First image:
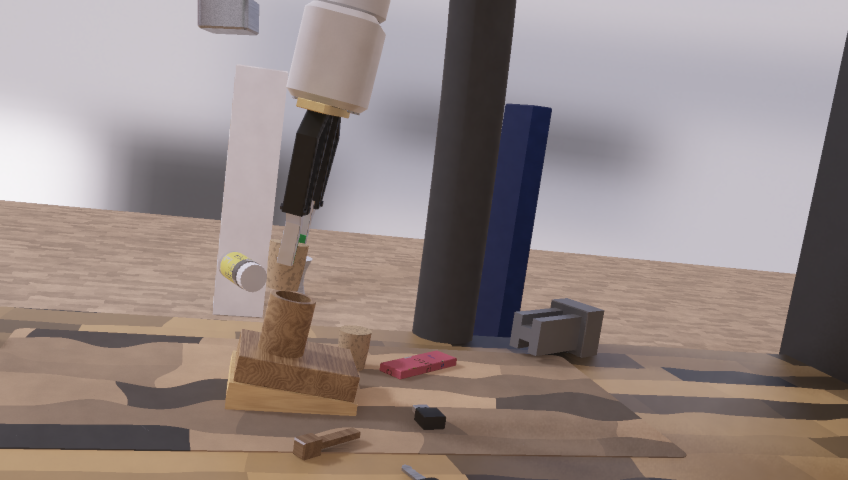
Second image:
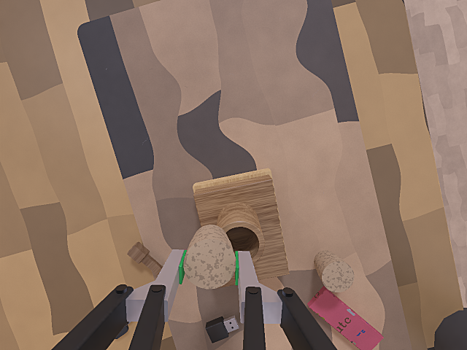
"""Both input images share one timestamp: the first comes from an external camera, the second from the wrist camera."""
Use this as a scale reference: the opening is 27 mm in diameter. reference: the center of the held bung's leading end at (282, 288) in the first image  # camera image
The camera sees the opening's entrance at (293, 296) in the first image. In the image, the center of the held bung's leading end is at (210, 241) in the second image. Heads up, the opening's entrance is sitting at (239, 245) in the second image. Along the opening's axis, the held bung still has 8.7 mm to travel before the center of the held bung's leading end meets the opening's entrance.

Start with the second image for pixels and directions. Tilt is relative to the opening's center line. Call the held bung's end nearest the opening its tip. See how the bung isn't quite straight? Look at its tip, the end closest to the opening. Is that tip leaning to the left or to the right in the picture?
Left
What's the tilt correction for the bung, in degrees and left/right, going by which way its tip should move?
3° right
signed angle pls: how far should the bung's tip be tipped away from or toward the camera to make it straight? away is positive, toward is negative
-5°
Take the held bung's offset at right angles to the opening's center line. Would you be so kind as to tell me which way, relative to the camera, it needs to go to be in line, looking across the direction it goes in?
Away from the camera
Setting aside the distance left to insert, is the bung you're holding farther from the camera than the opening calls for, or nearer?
Nearer
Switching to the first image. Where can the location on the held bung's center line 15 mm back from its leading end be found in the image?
(285, 267)
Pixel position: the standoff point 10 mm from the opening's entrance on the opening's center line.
(296, 283)
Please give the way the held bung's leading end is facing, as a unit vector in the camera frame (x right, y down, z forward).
[-0.17, 0.98, 0.08]
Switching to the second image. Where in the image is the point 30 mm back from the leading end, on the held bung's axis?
(210, 261)
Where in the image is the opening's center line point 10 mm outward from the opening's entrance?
(240, 252)
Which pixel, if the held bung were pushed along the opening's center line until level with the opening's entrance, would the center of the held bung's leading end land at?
(211, 235)
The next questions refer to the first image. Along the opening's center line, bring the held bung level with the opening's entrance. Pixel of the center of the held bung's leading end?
(279, 299)
